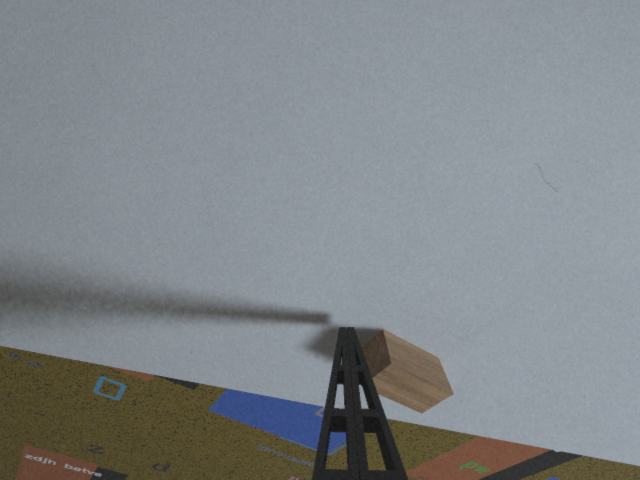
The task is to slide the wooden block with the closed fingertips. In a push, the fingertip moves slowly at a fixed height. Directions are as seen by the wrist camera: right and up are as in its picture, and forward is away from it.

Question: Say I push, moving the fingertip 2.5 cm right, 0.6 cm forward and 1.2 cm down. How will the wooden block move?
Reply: It slides, and turns clockwise by about 10° (seen from above).

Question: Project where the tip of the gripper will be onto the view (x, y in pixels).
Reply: (389, 350)
